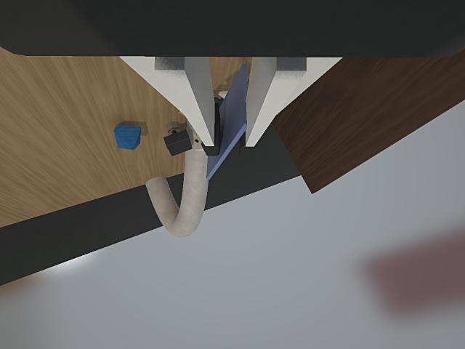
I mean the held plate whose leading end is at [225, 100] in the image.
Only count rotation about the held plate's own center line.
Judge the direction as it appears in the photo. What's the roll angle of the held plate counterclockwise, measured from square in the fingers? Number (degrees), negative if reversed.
-23
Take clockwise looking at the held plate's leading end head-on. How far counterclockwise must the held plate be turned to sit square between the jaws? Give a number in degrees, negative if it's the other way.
-23
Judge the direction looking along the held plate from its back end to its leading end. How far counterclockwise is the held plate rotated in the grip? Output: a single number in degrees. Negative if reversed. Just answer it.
-23
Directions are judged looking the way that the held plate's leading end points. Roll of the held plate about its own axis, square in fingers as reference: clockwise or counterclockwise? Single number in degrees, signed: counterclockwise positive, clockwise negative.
-23
